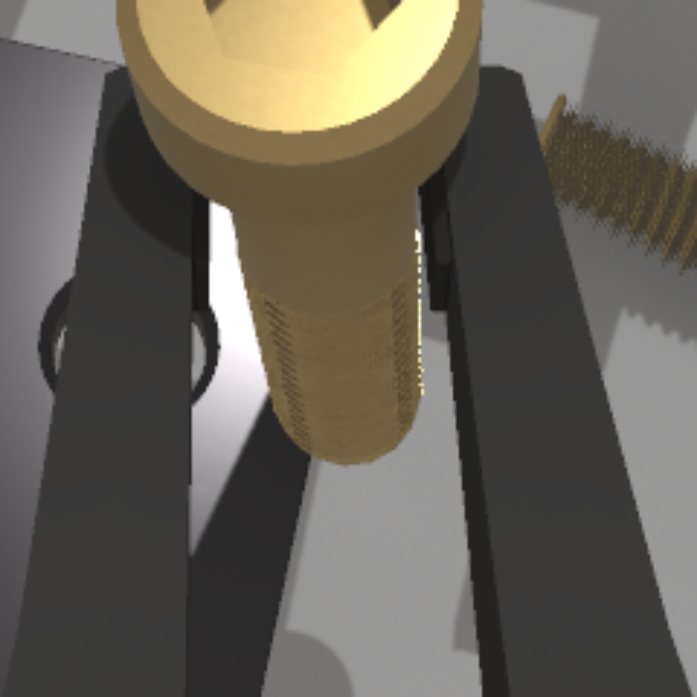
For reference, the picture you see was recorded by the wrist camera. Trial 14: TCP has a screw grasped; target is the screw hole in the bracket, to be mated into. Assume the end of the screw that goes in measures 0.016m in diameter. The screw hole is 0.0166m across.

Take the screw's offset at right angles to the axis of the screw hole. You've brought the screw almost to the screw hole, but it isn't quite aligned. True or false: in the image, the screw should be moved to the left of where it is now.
True

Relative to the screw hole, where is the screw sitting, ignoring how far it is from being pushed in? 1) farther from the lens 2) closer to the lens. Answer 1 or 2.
2

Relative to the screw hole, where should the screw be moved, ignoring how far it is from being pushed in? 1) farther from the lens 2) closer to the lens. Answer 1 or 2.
1

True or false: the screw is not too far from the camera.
True

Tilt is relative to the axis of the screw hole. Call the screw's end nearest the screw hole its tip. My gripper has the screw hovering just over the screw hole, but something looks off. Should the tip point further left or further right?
Further left.

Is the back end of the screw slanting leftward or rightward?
It slants leftward.

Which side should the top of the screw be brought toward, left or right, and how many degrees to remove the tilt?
Right, 7°
